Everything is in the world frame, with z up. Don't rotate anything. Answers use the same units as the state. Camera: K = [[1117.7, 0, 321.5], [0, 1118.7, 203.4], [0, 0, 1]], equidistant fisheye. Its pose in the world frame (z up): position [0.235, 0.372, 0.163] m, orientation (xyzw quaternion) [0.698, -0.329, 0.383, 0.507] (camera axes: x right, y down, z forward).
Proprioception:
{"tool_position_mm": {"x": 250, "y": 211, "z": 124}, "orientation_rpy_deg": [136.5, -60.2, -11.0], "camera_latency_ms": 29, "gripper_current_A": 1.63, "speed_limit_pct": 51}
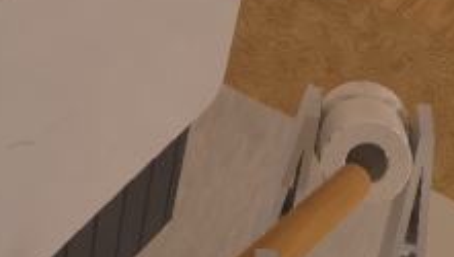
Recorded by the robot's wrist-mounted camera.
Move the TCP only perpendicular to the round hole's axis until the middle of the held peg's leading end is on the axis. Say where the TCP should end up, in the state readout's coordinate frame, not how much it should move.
{"x": 251, "y": 211, "z": 126}
